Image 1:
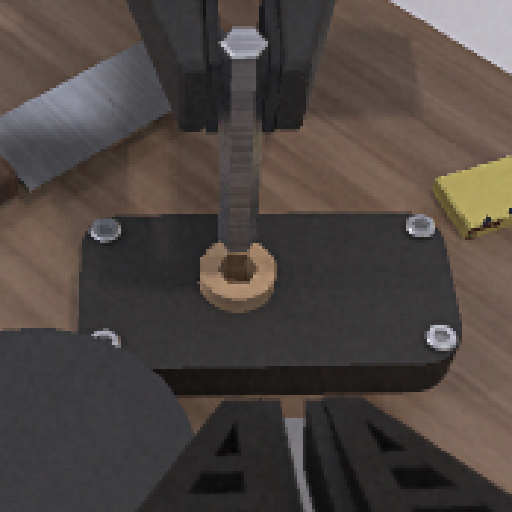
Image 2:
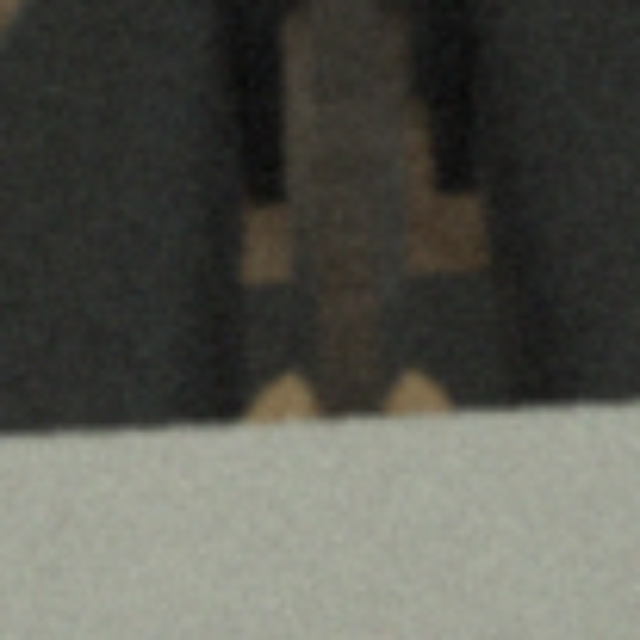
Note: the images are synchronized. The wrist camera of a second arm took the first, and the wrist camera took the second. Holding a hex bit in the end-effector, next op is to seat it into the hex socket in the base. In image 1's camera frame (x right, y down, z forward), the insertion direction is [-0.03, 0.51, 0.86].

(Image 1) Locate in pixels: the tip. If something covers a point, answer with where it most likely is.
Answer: [237, 239]
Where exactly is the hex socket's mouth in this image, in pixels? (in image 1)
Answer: [237, 267]
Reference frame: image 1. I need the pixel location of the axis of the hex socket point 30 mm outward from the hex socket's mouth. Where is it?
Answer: [246, 173]
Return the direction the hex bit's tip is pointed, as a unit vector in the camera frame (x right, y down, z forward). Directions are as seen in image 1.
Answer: [0.01, 0.51, 0.86]
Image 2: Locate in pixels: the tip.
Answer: [351, 379]
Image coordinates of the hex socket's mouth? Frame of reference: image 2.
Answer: [350, 435]
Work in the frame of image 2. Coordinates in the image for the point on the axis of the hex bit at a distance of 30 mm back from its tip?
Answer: [343, 58]
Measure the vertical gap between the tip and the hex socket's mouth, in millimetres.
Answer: 7.9 mm
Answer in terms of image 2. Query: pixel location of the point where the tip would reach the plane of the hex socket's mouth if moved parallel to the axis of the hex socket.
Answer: [356, 450]
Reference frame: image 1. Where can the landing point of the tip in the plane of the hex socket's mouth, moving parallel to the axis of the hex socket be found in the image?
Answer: [235, 262]
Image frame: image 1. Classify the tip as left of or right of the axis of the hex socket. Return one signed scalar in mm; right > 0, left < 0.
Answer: -0.6
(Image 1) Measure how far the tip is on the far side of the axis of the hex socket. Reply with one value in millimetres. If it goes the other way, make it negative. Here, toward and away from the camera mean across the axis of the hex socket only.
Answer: 1.4
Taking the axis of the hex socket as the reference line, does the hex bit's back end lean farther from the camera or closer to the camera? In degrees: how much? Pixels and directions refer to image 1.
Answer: 0 deg
